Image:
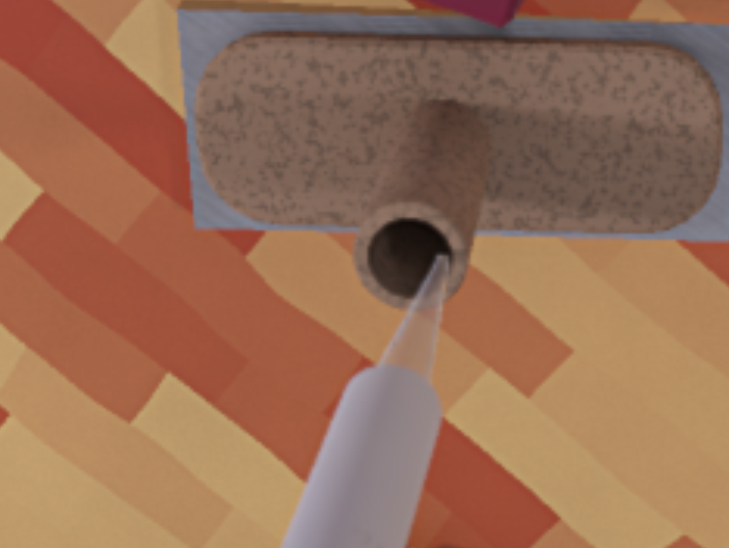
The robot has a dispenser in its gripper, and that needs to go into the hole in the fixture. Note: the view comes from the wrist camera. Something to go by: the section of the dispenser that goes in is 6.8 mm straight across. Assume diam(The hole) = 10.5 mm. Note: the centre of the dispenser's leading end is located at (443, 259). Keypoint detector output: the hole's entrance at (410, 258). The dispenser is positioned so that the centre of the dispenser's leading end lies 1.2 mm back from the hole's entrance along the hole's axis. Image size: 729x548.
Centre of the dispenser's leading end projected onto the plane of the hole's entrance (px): (444, 256)
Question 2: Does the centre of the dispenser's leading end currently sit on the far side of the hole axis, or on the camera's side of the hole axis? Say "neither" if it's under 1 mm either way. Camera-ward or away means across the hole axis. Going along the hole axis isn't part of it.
Camera's side
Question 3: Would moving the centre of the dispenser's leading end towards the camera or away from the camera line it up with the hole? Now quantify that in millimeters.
Away, 1.5 mm
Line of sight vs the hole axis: 21 degrees
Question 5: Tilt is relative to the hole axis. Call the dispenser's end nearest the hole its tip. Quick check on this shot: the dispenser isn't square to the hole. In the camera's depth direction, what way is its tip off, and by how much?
Toward the camera, 2°
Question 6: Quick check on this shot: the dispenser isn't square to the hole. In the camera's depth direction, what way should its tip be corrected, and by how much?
Away from the camera, 2°
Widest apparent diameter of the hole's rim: 87 px
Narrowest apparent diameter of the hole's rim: 80 px
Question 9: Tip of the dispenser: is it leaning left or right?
Right.
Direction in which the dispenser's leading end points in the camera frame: [0.04, -0.47, 0.88]
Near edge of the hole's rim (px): (420, 219)
